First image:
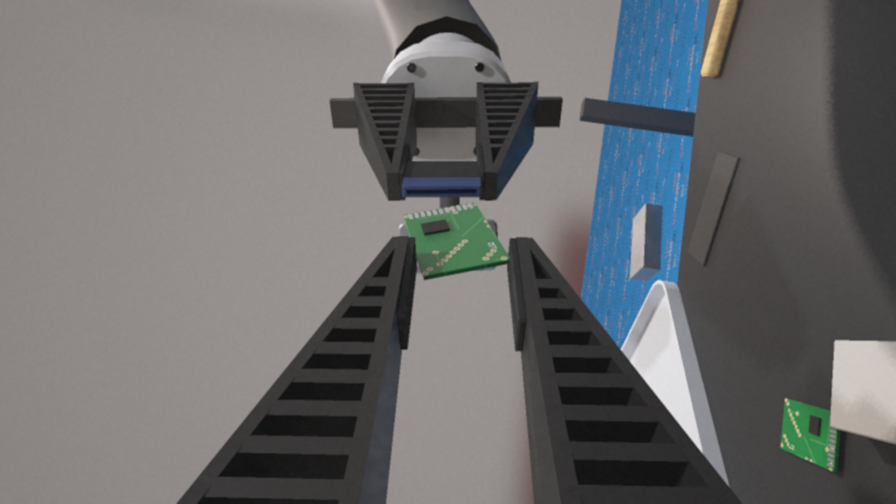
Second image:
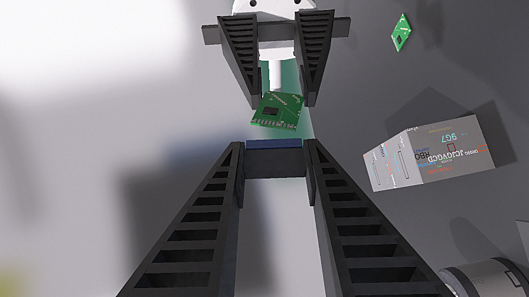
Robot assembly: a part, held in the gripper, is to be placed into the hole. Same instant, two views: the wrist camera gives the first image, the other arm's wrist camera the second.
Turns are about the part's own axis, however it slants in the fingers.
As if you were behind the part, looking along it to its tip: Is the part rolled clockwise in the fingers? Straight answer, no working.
no
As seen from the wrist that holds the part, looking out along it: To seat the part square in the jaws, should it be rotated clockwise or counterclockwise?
clockwise
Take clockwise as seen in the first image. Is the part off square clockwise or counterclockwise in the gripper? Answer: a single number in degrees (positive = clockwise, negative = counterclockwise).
-4.4
